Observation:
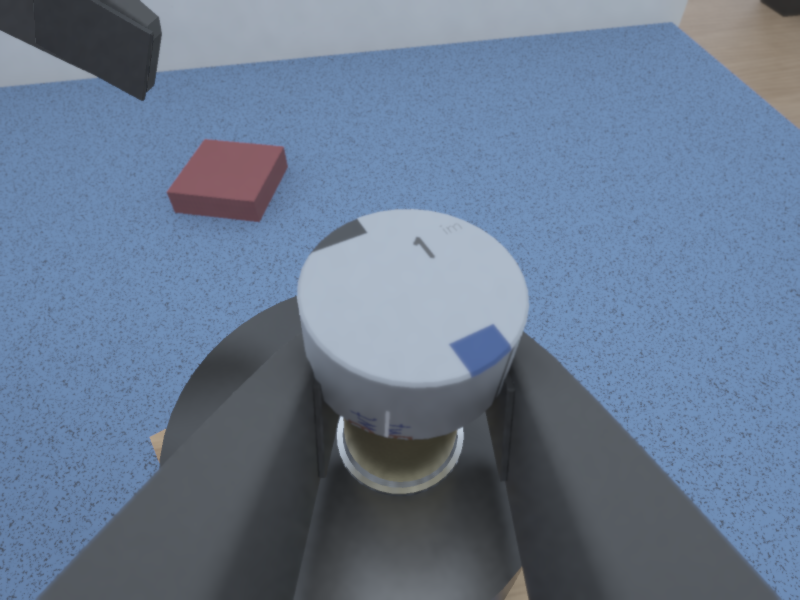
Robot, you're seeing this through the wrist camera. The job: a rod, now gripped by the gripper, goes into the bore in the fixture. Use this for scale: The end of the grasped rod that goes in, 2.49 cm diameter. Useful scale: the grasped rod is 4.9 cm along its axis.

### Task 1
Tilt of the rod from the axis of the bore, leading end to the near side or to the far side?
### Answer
far side
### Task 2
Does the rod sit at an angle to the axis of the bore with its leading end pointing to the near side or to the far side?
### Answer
far side
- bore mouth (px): [400, 431]
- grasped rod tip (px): [400, 427]
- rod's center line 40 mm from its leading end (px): [410, 318]
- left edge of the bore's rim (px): [342, 433]
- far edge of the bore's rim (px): [398, 382]
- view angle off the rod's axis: 26.3 deg
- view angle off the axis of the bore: 27.4 deg
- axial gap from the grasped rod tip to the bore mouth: 2.1 mm
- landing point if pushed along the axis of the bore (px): [400, 431]
